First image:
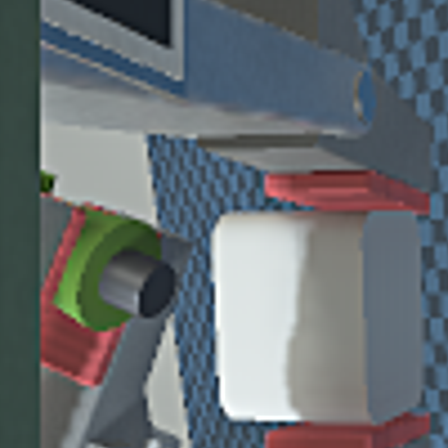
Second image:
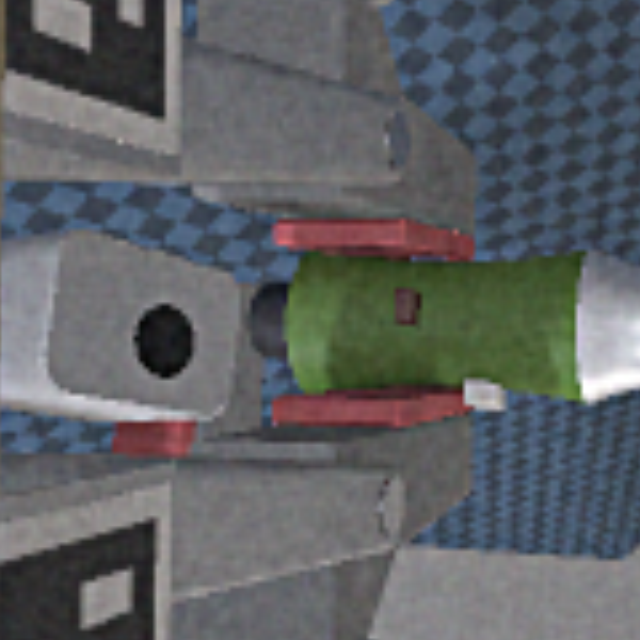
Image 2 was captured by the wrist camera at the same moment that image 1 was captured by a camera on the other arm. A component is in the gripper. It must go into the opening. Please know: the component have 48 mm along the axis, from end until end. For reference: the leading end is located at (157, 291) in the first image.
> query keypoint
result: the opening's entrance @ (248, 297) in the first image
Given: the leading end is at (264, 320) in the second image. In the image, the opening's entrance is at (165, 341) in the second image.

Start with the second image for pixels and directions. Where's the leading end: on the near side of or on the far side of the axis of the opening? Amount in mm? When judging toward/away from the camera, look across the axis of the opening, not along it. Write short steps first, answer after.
The second image: leading end at (264, 320), opening at (165, 341)
The first image: leading end at (157, 291), opening at (248, 297)
Let g be the gap along the axis, d the offset away from the second image's camera, and s the offset downward in the second image
s ≈ -1.5 mm
In the second image it looks 9.5 mm out along the axis: 0.65 g + 0.76 d + 0.01 s = 9.5
In the first image it looks 10.9 mm out along the axis: 0.86 g - 0.08 d + 0.51 s = 10.9
Solving: g = 13.6 mm, d = 0.9 mm
=> far side, 0.9 mm

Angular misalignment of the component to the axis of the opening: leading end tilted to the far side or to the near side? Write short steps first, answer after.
If it were straight, the component would be seen about 45° from end-on
It's seen about 65° from end-on
Its tail end leans 65 - 45 = 20° to the far side, so its leading end points to the near side
=> near side

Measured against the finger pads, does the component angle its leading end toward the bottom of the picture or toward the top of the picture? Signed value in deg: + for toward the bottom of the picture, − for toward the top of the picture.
0

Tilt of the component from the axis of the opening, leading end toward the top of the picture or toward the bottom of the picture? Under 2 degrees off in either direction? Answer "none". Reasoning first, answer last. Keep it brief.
Leading end at (264, 320)
30 mm back along its center line: (554, 325)
If it were straight, that would be at (509, 304)
The difference has a component of 24.3 px toward the bottom of the picture
At about 10.65 px/mm, that's 24.3 / 10.65 = 2.3 mm
Its tail end leans asin(2.3 / 30) = 4° that way, so its leading end points toward the top of the picture
=> up
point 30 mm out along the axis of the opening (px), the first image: (39, 296)
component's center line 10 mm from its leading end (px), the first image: (92, 264)
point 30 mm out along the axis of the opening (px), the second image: (385, 328)
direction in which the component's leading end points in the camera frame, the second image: [-0.99, -0.02, 0.14]
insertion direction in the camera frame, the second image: [-0.88, 0.05, 0.47]
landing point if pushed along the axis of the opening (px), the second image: (171, 327)
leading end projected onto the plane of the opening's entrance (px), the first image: (255, 292)
